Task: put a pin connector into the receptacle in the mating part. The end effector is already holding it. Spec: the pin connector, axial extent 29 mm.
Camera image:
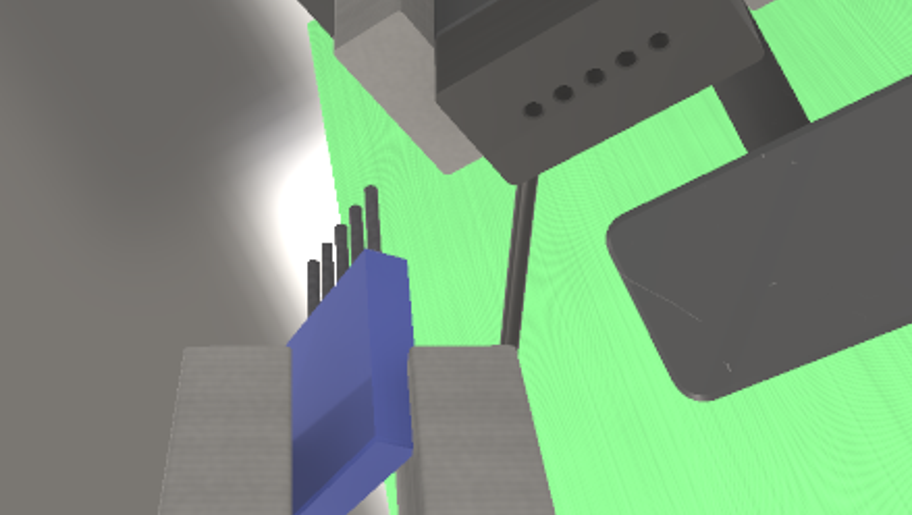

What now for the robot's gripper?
Swing the pin connector's back end 4.0 degrees to the left and 10.7 degrees toward the viewer, pivoting on its leading end. Twist it 26.0 degrees clockwise, as seen from its back end. Move the pin connector 26.2 mm to the right and 15.4 mm toward the viewer. Then push it straight in.
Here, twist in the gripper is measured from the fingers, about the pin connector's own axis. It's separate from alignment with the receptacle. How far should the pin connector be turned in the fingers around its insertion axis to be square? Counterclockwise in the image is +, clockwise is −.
23.9°
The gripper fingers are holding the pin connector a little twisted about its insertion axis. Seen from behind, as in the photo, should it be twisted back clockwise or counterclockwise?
Counterclockwise
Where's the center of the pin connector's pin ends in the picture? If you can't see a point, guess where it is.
(341, 227)
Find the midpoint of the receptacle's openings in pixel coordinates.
(595, 77)
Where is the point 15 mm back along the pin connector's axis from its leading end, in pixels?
(345, 352)
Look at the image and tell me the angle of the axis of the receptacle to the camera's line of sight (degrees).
36.0
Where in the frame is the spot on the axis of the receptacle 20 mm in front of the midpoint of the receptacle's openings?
(624, 215)
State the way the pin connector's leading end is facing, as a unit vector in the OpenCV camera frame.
[-0.01, -0.72, 0.70]
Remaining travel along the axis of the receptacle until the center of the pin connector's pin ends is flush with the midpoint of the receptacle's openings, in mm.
3.7 mm
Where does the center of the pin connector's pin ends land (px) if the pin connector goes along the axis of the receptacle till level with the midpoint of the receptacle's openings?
(343, 204)
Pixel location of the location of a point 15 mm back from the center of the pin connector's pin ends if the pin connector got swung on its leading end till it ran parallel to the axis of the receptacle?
(331, 335)
